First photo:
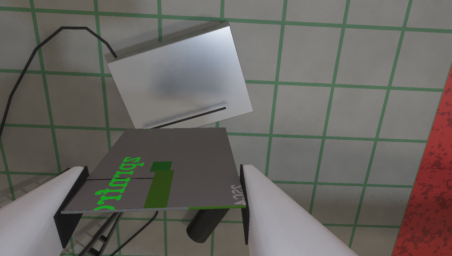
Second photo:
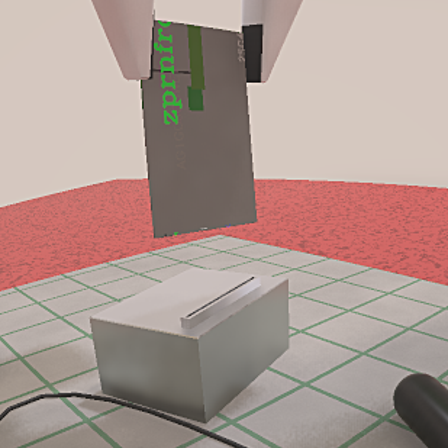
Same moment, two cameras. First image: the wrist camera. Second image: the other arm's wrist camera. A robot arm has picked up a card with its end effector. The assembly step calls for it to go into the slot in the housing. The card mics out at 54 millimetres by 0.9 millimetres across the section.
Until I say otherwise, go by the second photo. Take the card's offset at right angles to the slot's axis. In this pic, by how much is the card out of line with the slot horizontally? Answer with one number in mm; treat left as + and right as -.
+4.4 mm
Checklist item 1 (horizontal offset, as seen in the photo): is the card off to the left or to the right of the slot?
Left
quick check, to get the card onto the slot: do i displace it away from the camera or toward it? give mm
toward the camera, 3.0 mm
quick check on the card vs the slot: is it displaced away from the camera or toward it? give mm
away from the camera, 3.0 mm
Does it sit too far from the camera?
Yes.
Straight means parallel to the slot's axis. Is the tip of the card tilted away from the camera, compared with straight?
No
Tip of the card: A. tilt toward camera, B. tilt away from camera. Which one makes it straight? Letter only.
B
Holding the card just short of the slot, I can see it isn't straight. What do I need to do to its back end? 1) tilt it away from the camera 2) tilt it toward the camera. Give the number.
2
